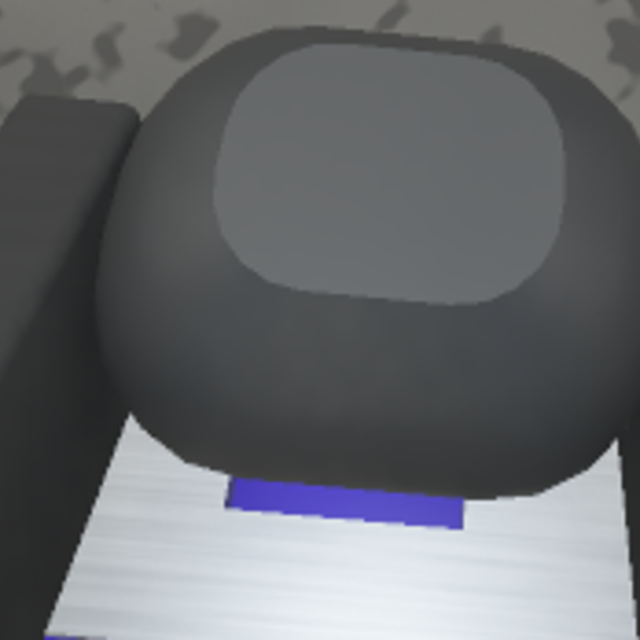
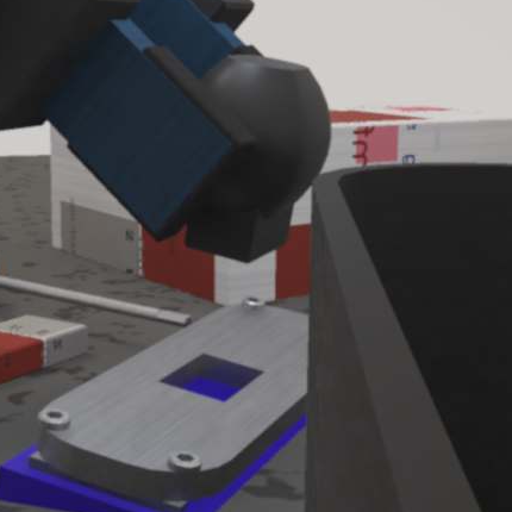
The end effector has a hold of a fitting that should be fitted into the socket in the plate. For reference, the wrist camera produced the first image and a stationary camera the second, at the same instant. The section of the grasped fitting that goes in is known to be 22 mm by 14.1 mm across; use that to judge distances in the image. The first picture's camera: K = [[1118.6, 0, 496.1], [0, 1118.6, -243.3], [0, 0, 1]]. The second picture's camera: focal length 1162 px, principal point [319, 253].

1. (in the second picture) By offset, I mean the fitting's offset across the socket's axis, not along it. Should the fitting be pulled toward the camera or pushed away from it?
pushed

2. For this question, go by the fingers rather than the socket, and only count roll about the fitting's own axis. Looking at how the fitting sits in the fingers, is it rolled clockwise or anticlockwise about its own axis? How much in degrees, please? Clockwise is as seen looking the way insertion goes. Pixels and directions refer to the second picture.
0 degrees
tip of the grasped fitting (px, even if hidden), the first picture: [386, 342]
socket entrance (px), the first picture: [355, 429]
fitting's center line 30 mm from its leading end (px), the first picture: [391, 215]
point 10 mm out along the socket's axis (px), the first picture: [353, 407]
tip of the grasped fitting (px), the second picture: [236, 246]
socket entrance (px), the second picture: [213, 376]
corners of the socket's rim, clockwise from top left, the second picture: [157, 381], [203, 353], [265, 371], [224, 402]
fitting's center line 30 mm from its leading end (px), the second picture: [261, 102]
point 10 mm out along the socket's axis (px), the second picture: [221, 332]
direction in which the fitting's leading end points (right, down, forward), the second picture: [-0.18, 0.95, 0.25]
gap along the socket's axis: 30.0 mm
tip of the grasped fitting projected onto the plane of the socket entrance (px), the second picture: [212, 381]
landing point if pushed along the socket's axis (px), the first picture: [385, 418]

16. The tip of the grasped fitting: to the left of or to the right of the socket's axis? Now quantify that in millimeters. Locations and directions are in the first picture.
right, 3.0 mm
